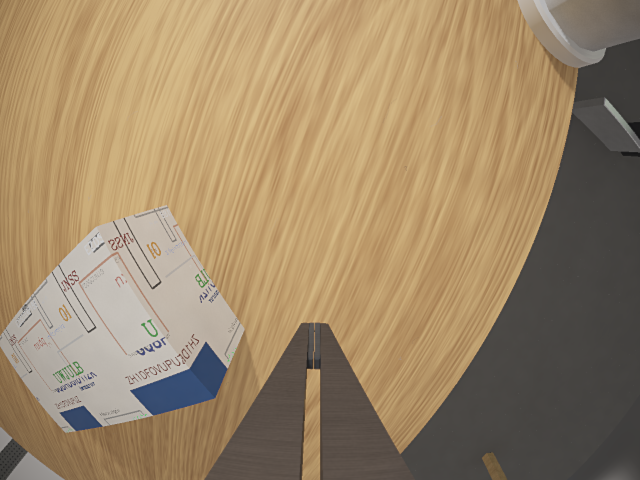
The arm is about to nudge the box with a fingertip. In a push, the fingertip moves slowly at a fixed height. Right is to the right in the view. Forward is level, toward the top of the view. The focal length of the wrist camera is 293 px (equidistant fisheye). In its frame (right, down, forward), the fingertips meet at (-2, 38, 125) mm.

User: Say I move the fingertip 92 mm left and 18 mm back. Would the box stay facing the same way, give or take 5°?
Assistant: Yes.

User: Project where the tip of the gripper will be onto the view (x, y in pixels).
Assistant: (141, 345)

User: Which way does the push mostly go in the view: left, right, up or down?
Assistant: left

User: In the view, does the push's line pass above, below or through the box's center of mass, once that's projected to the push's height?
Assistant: Through it

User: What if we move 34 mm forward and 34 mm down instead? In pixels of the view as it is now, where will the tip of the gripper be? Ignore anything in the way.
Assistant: (315, 234)

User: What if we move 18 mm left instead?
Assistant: (275, 326)

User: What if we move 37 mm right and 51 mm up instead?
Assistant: (433, 404)

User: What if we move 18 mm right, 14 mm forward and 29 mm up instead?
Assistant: (367, 334)

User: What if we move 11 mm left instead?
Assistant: (288, 327)

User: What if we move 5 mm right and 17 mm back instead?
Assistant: (326, 358)

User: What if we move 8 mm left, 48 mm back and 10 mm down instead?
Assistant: (300, 390)

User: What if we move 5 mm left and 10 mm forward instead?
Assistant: (302, 306)
